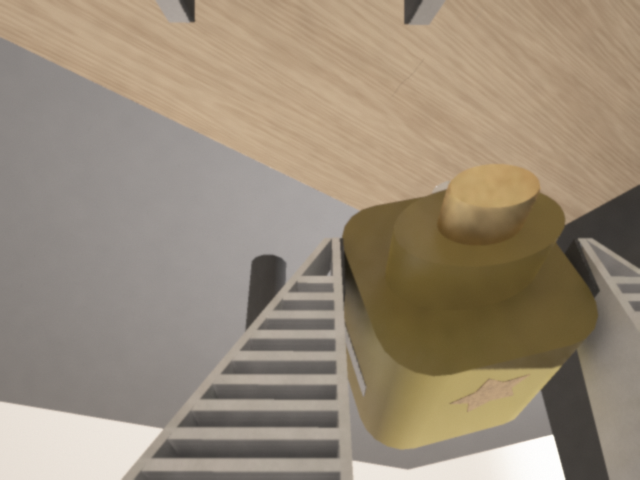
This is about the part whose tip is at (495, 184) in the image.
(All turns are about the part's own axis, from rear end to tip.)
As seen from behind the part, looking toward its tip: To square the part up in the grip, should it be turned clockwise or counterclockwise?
counterclockwise
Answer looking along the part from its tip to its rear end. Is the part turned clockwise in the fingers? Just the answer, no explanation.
no
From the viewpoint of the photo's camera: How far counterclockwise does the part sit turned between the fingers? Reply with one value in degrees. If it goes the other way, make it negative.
14
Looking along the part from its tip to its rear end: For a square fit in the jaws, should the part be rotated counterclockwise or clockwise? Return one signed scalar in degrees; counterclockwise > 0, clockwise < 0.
-14
